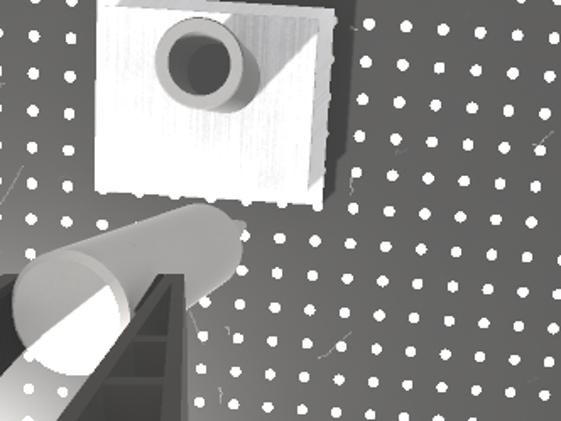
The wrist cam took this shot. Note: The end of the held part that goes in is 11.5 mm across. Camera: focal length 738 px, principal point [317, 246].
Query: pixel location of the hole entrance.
[199, 63]
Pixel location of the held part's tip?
[241, 225]
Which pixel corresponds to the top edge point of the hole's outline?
[198, 31]
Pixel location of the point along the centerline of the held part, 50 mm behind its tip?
[152, 271]
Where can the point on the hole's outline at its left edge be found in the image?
[167, 63]
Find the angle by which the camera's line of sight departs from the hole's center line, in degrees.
10.4 degrees
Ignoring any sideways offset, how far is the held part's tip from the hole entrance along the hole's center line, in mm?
Hard to tell when looking along the axis: about 6 to 25 mm. A side view would help.
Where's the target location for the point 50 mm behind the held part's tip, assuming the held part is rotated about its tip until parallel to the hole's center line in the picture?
[208, 265]
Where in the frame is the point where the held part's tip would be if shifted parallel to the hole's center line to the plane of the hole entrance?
[248, 217]
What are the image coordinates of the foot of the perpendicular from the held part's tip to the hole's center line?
[187, 57]
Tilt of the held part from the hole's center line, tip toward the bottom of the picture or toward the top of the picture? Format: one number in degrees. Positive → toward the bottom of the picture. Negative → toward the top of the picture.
-1.2
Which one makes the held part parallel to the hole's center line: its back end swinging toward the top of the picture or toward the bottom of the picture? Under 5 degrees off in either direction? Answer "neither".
neither
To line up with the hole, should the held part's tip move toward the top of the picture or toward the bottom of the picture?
up
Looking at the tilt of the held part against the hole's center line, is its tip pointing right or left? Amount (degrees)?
right, 10.6 degrees
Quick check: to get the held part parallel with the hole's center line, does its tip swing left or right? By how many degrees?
left, 10.6 degrees
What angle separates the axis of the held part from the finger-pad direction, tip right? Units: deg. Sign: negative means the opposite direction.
10.9
